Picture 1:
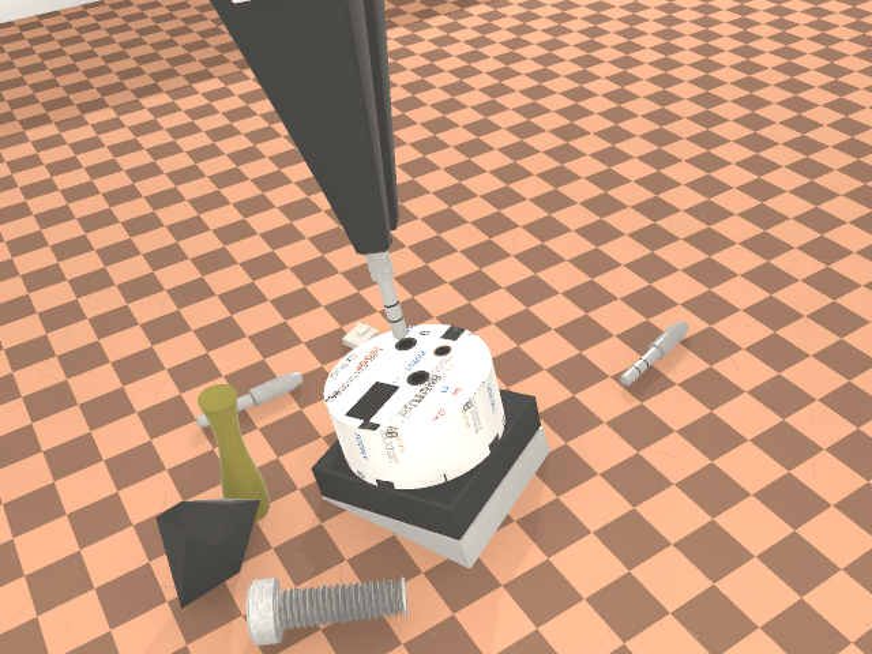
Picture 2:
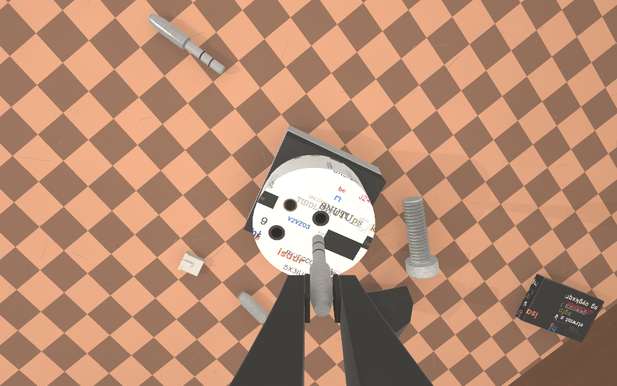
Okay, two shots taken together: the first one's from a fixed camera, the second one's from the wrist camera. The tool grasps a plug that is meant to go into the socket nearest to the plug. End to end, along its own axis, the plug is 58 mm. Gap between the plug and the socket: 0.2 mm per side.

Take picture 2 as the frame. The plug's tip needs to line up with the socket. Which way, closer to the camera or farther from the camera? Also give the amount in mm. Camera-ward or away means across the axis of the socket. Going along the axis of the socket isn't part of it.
closer, 3 mm

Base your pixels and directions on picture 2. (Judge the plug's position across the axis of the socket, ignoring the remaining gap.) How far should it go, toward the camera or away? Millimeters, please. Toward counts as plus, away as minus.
+3 mm

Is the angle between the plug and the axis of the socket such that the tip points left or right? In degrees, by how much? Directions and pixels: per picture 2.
0°
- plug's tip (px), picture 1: x=401, y=336
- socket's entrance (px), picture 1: x=418, y=378
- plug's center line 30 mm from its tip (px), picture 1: x=383, y=275
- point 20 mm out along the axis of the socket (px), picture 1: x=407, y=340
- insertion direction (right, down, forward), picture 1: [0.22, 0.82, 0.53]
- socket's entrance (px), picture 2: x=320, y=218
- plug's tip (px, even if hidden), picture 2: x=317, y=238
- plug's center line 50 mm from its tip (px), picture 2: x=321, y=297
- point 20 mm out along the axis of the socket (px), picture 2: x=322, y=233
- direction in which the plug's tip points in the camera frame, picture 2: [0.00, -0.34, 0.94]
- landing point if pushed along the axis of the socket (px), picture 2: x=316, y=222
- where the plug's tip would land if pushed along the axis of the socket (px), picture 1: x=412, y=375

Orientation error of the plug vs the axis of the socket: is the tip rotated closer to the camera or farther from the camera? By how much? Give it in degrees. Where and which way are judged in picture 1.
0°
